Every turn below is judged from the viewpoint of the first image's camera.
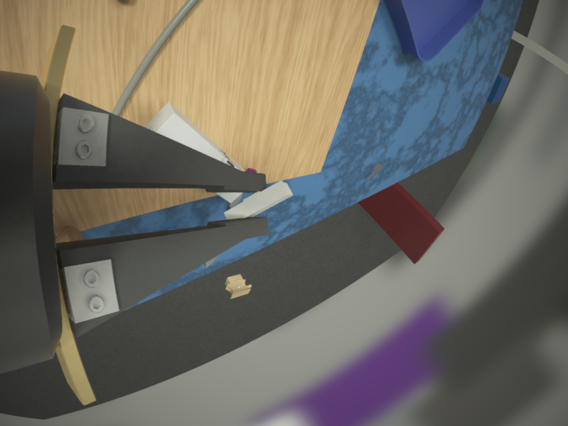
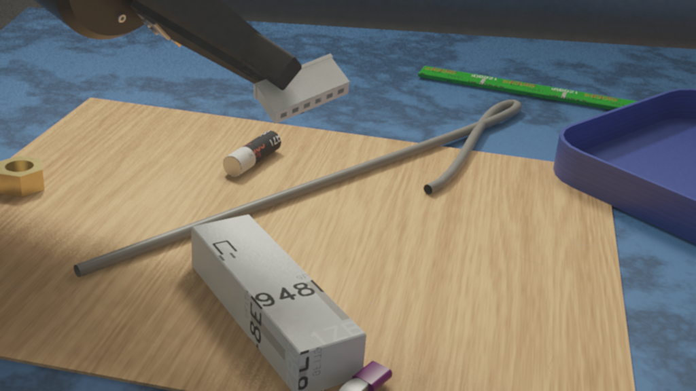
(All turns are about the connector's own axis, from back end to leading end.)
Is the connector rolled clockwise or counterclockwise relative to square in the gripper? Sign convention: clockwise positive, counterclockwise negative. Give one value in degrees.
-25
